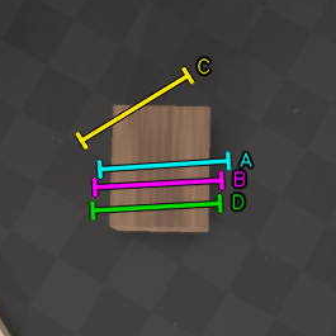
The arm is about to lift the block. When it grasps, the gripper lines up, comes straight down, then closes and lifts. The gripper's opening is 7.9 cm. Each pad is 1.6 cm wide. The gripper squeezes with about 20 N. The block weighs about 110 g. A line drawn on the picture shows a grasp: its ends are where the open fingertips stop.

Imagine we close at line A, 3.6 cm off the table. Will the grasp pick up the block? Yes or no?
Yes
